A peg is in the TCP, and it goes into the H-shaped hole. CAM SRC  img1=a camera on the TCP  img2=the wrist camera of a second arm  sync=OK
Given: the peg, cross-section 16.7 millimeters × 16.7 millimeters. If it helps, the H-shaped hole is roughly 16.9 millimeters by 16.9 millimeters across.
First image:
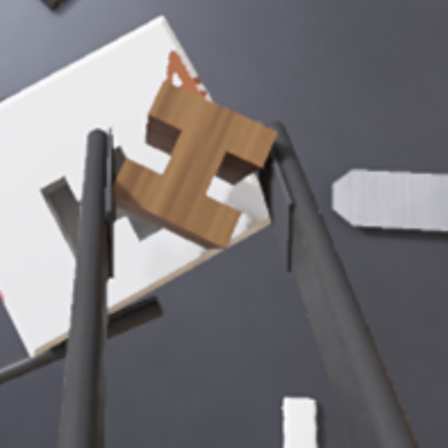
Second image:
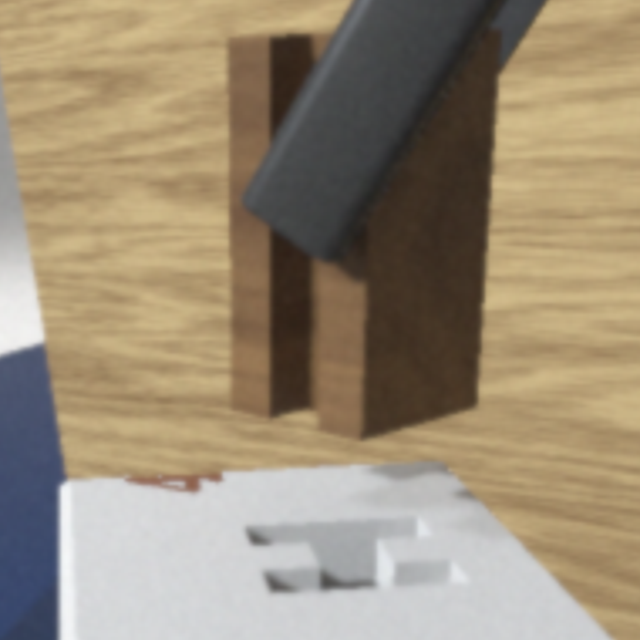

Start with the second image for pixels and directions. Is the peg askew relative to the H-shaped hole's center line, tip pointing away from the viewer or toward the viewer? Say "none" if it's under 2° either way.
none
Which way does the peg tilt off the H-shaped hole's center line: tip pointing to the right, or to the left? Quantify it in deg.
0°
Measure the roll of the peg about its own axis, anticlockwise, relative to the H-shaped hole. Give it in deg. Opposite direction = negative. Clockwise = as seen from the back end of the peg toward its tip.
36
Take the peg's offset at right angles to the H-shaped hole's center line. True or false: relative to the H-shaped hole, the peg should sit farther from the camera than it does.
False
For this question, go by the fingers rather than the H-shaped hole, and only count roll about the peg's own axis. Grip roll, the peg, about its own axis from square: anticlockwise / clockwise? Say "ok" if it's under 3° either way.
Clockwise
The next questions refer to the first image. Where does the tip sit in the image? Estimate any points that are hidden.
[180, 182]
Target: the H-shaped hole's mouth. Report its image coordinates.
[101, 208]
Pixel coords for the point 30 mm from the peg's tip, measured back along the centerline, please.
[192, 164]
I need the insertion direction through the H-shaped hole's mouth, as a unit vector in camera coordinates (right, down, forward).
[0.03, 0.21, 0.98]
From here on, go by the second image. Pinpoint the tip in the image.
[353, 409]
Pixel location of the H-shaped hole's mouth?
[349, 552]
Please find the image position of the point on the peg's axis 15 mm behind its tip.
[357, 248]
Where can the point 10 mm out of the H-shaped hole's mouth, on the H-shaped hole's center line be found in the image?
[352, 444]
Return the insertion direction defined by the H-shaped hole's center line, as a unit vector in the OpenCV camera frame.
[0.03, 0.91, 0.40]
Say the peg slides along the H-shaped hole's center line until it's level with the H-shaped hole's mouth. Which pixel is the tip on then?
[350, 501]
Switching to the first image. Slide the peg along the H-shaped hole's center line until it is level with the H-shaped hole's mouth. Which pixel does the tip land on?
[178, 186]
